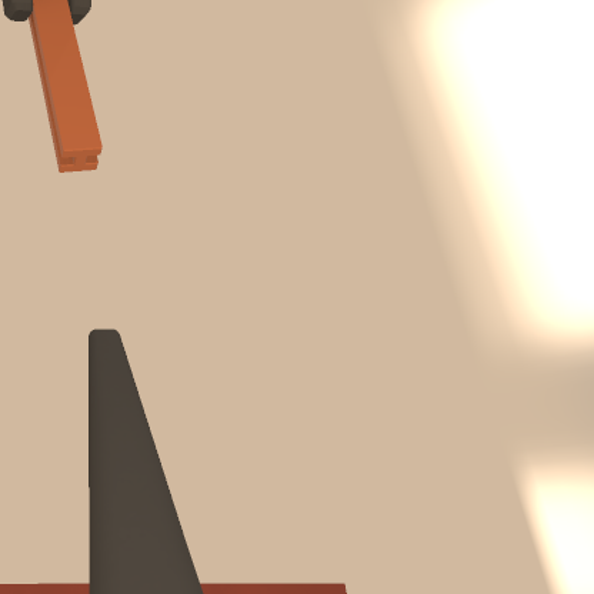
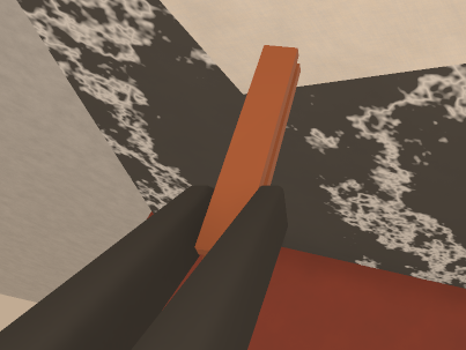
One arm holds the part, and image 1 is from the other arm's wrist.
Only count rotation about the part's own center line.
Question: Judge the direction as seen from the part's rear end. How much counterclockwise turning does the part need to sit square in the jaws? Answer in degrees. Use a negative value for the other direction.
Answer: +7
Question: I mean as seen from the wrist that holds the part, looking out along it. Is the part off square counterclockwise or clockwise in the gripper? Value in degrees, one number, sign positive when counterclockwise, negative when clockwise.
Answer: -7
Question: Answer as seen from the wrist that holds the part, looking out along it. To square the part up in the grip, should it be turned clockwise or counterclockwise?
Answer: counterclockwise
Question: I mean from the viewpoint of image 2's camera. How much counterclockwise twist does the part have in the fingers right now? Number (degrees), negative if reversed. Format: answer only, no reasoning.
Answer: -7
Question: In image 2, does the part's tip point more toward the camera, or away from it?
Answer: away
